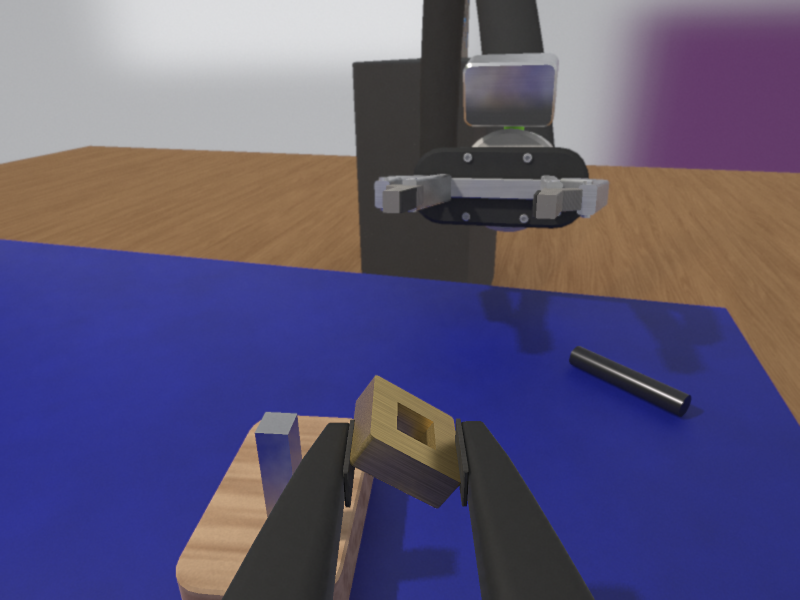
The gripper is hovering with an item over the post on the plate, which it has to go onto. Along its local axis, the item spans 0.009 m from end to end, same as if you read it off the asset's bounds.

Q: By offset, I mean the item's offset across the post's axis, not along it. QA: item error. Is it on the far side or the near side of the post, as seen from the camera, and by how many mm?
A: Near side, 27.1 mm
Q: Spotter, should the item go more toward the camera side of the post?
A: No
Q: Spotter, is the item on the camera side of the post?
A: Yes
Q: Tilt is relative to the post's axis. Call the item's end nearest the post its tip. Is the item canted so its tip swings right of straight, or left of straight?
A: Left
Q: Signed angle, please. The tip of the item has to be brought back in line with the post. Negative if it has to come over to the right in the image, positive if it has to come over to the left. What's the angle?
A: -34°
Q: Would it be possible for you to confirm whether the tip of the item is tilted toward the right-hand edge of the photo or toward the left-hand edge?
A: It is tilted toward the left-hand edge.
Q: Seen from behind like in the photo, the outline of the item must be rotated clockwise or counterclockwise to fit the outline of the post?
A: clockwise
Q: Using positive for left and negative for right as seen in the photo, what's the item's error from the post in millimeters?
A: -28.1 mm
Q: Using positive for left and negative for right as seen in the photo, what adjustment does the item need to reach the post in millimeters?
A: +28.1 mm
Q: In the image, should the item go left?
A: Yes
